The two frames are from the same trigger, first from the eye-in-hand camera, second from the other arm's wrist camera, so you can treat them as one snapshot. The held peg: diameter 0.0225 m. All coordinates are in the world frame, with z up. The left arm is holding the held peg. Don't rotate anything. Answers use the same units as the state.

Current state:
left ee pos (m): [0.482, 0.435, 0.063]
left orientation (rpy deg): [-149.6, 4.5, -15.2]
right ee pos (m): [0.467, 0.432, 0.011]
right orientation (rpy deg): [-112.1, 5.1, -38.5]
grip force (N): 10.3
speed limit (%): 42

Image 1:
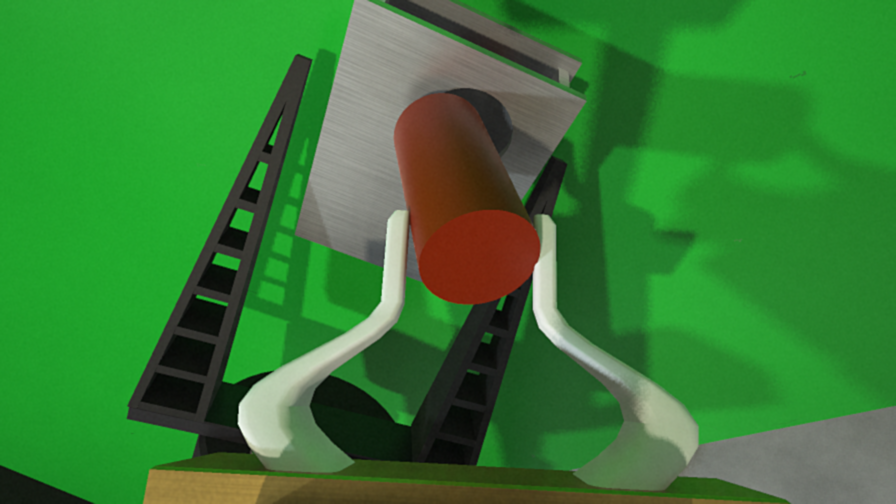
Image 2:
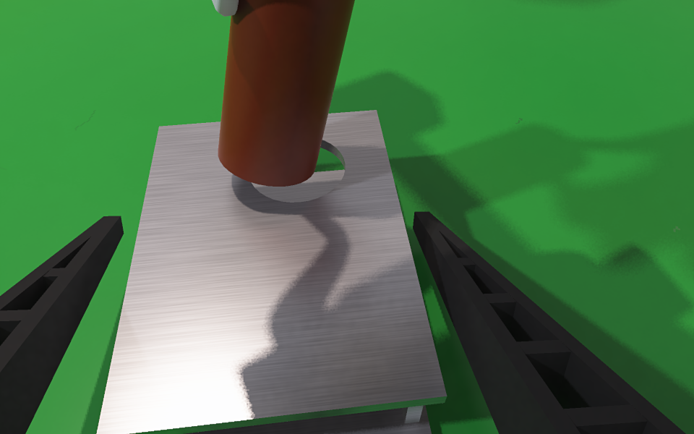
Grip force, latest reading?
10.3 N
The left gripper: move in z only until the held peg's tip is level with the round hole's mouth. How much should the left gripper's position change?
[0.000, 0.000, -0.005]
